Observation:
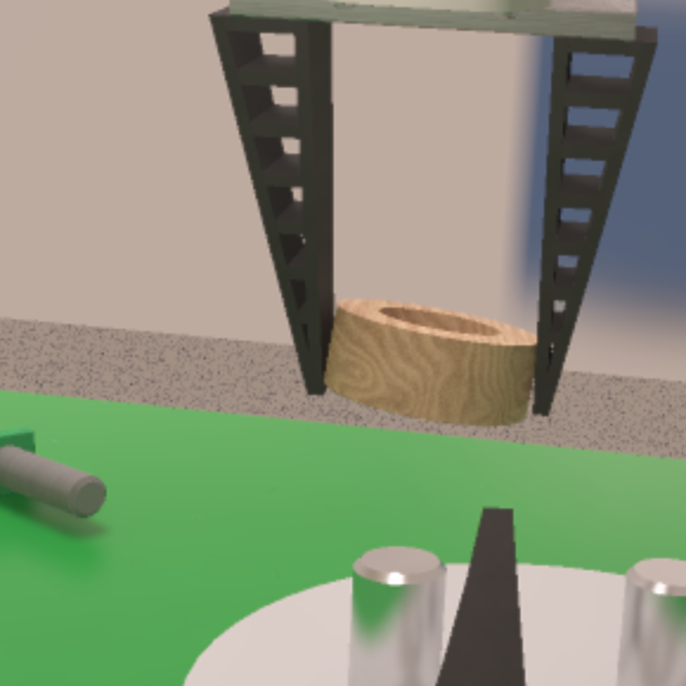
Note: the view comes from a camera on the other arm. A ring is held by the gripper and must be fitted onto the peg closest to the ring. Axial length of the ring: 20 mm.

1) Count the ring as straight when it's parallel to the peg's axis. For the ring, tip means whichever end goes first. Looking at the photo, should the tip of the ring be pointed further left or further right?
It should be pointed further right.
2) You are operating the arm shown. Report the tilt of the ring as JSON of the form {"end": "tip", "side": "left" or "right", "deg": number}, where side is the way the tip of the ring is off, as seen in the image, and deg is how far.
{"end": "tip", "side": "left", "deg": 7}
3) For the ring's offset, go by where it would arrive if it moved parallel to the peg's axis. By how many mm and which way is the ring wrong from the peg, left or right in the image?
4 mm right
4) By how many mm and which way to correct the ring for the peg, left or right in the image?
4 mm left
